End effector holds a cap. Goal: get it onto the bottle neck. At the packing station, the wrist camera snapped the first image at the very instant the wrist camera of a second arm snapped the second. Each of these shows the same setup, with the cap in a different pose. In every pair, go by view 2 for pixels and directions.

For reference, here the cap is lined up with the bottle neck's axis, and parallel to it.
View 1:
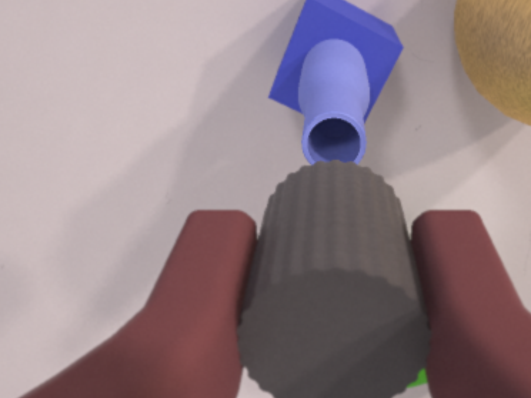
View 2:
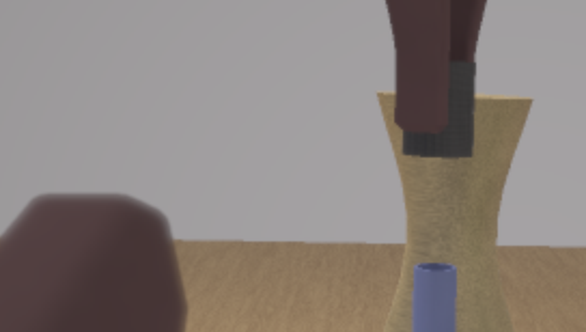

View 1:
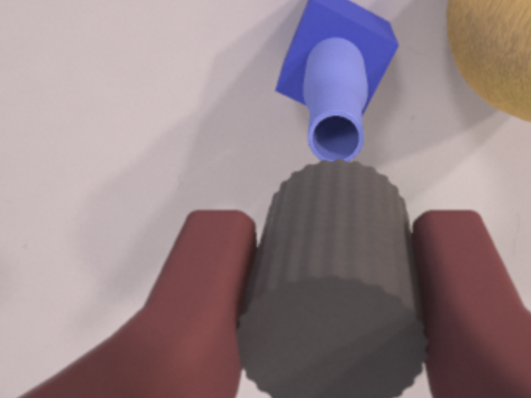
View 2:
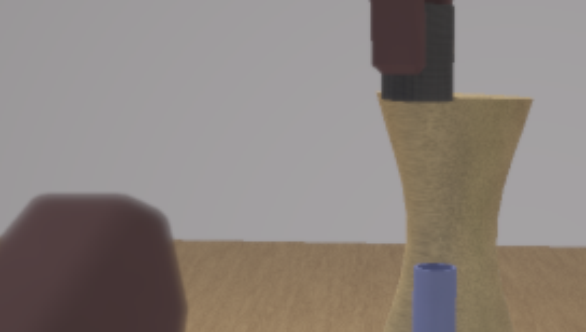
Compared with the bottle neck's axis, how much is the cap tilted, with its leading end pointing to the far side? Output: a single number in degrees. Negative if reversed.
2.0
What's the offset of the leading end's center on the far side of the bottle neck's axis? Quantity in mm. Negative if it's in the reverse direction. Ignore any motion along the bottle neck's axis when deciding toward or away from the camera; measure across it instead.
1.7
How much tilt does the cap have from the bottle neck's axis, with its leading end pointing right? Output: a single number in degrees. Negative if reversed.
0.7
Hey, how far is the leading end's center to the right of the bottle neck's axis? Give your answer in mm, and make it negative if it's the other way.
-5.2
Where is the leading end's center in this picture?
x=417, y=99
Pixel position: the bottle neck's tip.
x=435, y=266
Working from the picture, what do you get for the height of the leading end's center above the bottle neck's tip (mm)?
41.9
